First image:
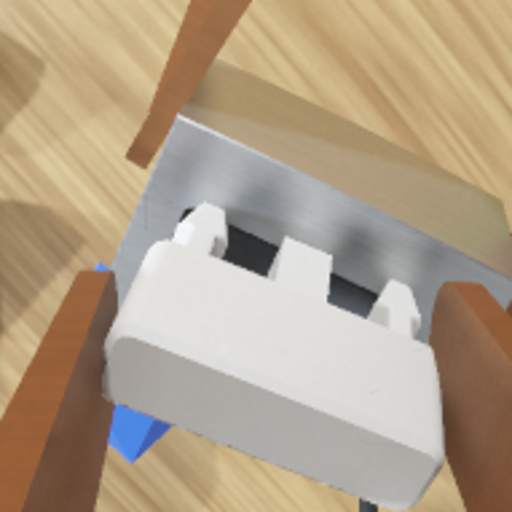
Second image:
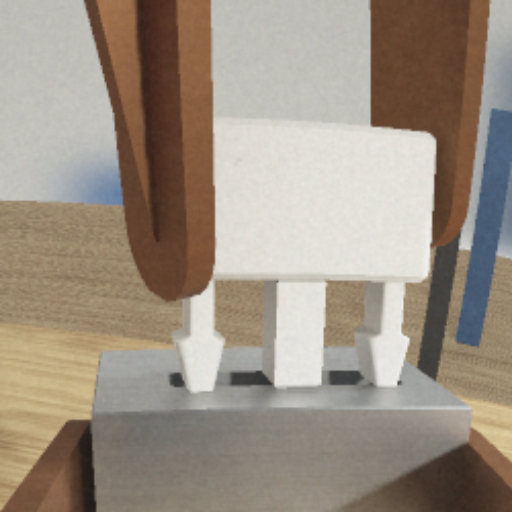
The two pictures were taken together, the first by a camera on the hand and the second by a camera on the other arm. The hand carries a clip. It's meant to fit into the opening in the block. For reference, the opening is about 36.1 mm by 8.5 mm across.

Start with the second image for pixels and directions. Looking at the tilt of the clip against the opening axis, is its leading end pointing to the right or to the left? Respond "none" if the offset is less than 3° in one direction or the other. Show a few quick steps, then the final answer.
Leading end at (290, 381)
30 mm back along its center line: (297, 181)
If it were straight, that would be at (297, 181)
The difference has a component of 0.1 px to the right
At about 7.07 px/mm, that's 0.1 / 7.07 = 0.0 mm
Its back end leans asin(0.0 / 30) = 0° that way
Answer: none
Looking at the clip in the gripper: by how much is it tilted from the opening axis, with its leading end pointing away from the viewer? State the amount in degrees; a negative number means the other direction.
0
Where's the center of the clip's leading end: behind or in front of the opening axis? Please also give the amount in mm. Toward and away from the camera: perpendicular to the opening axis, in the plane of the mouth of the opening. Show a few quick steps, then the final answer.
The second image: leading end at (290, 381), opening at (286, 377)
The first image: leading end at (298, 267), opening at (290, 281)
Let g be the gap along the axis, d the offset away from the second image's camera, and s the offset to the right in the second image
s ≈ 0.7 mm
In the second image it looks -0.5 mm out along the axis: 0.97 g + 0.25 d = -0.5
In the first image it looks -2.2 mm out along the axis: 0.47 g + 0.78 d - 0.42 s = -2.2
Solving: g = 0.1 mm, d = -2.5 mm
Answer: in front, 2.5 mm
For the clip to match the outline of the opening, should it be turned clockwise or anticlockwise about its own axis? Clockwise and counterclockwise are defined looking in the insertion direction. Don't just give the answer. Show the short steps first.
Across its leading end, its midline runs from (185, 384) to (388, 379)
Matched to the opening, that would run from (184, 383) to (390, 380)
So it's rolled about 3° anticlockwise
Answer: clockwise
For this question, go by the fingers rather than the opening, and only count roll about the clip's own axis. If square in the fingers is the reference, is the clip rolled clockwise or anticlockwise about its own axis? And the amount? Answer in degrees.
clockwise, 19°
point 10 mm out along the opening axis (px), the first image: (284, 316)
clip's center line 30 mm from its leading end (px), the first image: (276, 383)
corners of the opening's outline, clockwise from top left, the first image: (187, 204), (415, 313), (387, 356), (164, 252)
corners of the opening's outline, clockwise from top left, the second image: (167, 373), (387, 371), (405, 384), (170, 387)
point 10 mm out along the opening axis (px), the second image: (288, 314)
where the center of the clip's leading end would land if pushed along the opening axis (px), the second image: (290, 382)
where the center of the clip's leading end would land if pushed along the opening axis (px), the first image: (298, 266)
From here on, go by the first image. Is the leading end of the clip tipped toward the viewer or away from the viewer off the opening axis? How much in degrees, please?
0°
